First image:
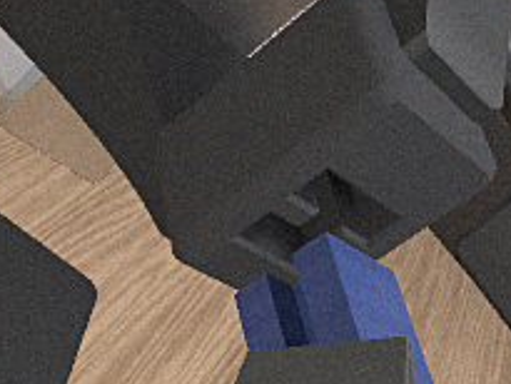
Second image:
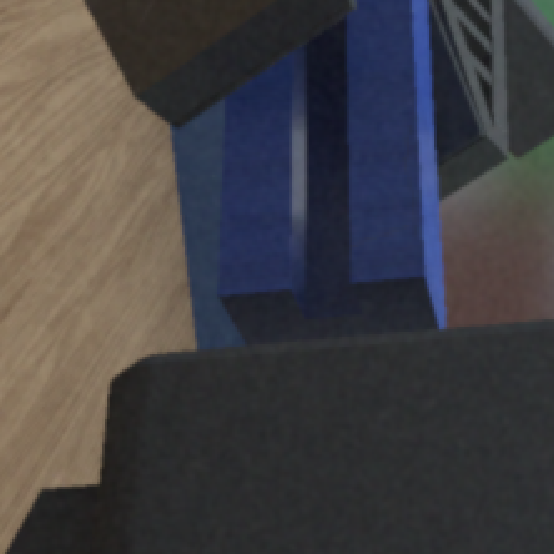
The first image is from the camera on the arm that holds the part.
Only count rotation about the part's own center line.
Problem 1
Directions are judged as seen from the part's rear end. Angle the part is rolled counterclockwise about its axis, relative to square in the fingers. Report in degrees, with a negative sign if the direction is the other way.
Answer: 25

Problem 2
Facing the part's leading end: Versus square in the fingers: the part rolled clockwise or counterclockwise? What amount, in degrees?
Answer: clockwise, 25°

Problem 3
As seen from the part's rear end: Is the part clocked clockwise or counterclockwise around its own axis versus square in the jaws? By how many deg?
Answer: counterclockwise, 25°

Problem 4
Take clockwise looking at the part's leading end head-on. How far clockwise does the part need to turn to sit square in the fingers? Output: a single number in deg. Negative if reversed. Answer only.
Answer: -25
